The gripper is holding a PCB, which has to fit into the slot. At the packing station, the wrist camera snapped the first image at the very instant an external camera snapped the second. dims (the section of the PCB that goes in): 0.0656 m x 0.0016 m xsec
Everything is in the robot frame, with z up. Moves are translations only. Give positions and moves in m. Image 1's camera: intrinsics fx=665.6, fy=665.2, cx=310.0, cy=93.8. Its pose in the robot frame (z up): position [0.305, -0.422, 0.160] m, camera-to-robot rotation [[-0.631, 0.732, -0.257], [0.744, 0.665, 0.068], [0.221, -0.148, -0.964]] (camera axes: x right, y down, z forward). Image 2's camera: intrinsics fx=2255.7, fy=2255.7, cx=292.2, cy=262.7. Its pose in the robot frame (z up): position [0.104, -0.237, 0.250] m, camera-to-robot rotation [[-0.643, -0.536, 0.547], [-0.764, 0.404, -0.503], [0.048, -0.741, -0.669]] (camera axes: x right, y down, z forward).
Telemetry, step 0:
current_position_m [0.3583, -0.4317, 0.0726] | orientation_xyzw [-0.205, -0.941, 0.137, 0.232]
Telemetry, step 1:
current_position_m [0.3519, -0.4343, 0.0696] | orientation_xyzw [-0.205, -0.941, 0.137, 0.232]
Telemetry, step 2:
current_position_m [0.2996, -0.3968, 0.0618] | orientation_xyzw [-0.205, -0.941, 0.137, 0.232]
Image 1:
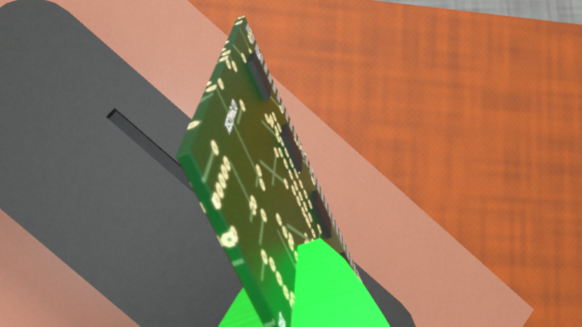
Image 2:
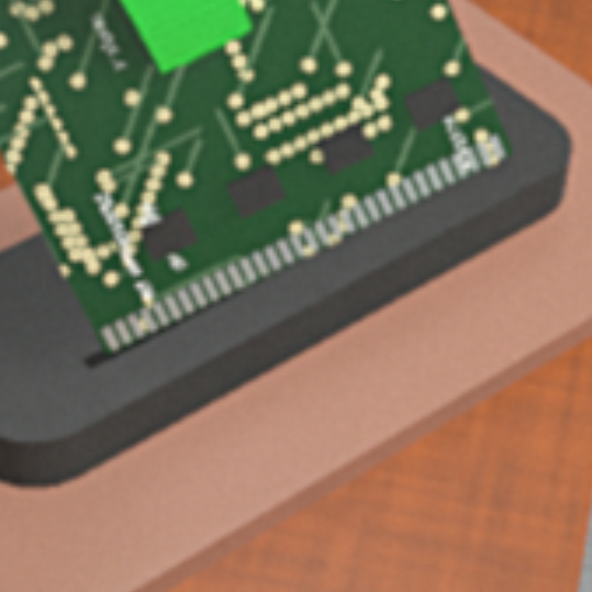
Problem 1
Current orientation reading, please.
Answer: [-0.205, -0.941, 0.137, 0.232]

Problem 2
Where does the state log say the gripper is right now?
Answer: [0.2996, -0.3968, 0.0618]

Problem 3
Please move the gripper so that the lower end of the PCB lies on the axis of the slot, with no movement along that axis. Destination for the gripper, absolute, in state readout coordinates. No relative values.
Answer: [0.3153, -0.4012, 0.0618]

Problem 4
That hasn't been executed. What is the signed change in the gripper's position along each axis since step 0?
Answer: [-0.0587, 0.0349, -0.0108]
